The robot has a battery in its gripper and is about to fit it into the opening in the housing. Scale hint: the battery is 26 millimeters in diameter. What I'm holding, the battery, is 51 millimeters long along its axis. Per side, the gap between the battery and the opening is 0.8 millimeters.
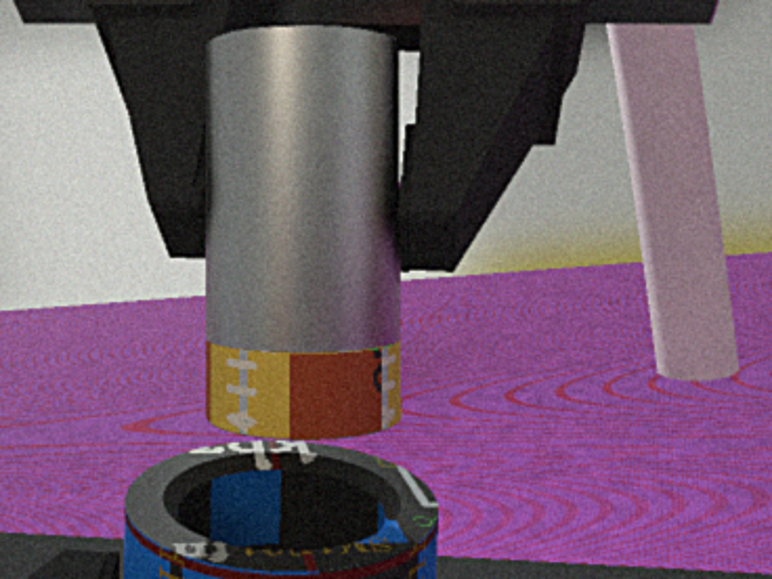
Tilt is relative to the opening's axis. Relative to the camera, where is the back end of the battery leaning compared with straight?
Away from the camera
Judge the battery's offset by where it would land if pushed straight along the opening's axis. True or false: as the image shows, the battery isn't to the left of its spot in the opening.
True
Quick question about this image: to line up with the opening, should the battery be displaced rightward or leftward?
It should be displaced leftward.
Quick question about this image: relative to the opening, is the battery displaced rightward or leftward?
It's displaced rightward.
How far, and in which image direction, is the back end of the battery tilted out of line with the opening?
2° to the left
